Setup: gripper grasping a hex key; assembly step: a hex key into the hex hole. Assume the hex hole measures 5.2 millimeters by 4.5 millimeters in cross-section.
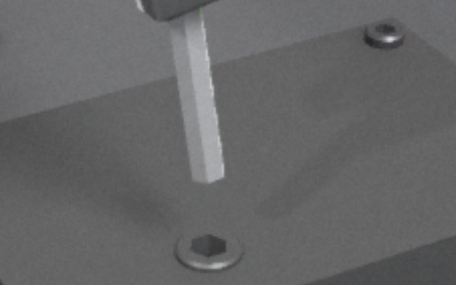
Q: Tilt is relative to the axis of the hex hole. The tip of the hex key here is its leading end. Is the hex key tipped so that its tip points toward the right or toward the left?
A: Its tip points toward the right.
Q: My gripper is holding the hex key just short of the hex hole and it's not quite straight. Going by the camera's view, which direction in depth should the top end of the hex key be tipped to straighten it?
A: Toward the camera
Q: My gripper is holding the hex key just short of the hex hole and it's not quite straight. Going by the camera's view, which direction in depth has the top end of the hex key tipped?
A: Away from the camera
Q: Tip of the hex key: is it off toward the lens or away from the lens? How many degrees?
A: Toward the lens, 4.1°
